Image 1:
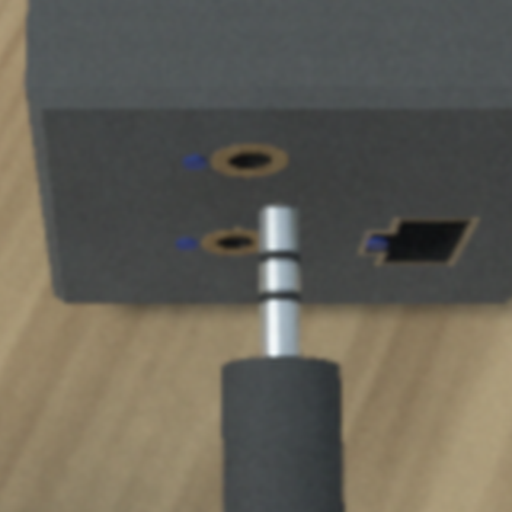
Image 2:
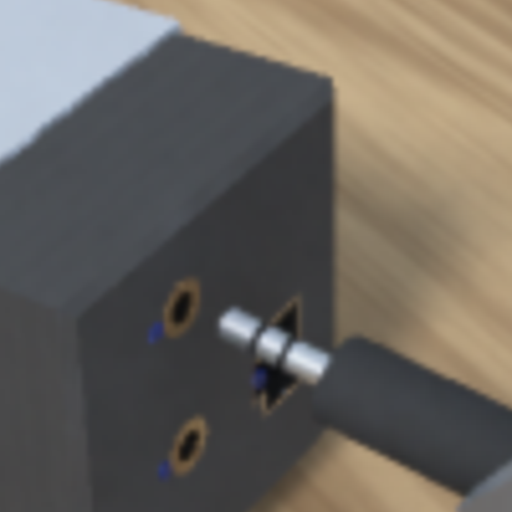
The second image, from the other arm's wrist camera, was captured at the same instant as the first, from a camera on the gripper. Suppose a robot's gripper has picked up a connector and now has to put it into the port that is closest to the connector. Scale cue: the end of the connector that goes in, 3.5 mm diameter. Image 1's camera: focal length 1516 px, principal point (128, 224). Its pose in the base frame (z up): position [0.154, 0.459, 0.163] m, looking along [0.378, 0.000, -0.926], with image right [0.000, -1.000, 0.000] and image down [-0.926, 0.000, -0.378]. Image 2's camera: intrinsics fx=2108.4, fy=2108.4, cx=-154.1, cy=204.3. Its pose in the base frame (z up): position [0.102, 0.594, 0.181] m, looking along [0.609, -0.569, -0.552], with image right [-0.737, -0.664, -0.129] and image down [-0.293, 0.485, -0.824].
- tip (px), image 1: (278, 207)
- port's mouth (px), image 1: (249, 160)
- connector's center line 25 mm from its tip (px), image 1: (282, 499)
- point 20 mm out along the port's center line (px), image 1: (257, 384)
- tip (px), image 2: (224, 321)
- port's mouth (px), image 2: (181, 307)
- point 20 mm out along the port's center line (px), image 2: (347, 372)
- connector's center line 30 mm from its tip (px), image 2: (479, 448)
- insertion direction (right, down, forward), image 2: [-0.74, -0.29, 0.61]
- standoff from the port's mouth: 3.6 mm
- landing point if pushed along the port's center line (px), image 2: (196, 310)
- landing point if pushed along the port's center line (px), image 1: (277, 170)
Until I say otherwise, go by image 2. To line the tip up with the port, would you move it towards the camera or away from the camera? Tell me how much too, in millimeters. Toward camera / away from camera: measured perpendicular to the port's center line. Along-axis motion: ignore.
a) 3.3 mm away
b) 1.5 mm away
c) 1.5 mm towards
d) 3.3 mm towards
d
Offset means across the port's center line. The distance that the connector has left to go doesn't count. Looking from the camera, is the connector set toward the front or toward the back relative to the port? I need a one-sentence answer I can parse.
It is set toward the back.
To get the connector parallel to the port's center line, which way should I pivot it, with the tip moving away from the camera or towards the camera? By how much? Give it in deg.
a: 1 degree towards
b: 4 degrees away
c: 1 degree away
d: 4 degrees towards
b
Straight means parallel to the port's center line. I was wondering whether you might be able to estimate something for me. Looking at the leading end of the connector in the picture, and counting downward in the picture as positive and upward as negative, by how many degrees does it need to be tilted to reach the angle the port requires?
+5°
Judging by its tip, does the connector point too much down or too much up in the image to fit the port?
up
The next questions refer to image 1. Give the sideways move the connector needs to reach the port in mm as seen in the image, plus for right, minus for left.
-2.3 mm
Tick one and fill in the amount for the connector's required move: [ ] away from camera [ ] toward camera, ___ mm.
Toward camera, 2.3 mm
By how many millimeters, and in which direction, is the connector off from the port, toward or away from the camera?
2.3 mm away from the camera
